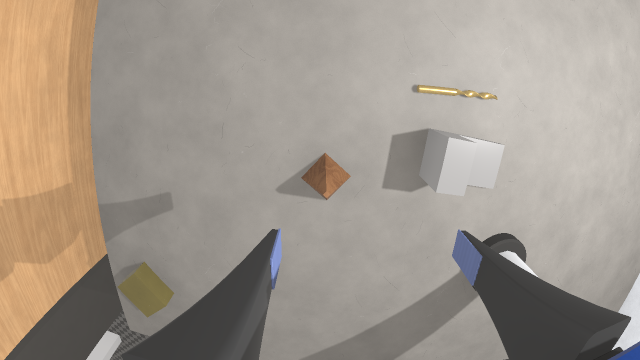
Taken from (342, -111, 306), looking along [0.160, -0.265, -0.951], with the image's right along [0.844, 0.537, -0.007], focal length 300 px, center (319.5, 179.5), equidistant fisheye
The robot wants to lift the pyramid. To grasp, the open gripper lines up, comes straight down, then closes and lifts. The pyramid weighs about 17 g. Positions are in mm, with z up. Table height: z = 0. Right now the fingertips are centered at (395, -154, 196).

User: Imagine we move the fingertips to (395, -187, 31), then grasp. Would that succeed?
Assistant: Yes.
